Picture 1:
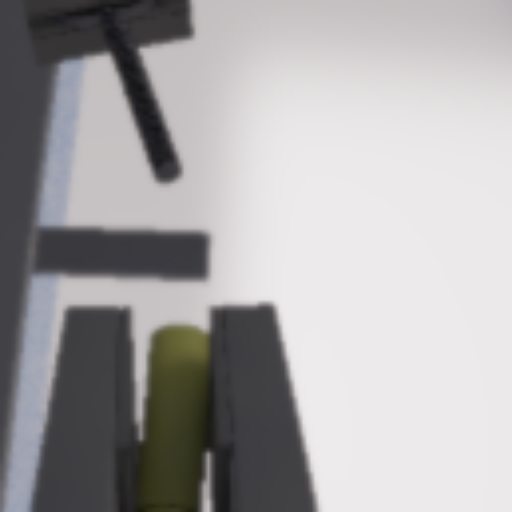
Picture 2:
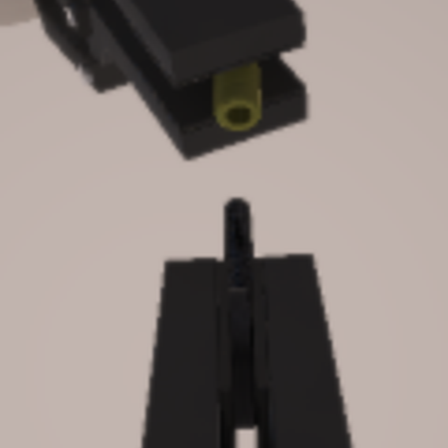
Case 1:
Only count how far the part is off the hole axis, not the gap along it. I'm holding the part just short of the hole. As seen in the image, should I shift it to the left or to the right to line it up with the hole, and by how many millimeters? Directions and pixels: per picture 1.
To the right, 3 mm

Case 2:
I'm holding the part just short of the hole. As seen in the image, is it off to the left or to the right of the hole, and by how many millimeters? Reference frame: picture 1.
To the left, 3 mm

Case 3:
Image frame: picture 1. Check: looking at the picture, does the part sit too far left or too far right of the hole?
Too far left

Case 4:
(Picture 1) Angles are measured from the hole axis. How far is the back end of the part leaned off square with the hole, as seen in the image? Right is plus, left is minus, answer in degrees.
-19°

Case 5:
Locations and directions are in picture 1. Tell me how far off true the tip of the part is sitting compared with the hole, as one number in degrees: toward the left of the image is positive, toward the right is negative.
-19°
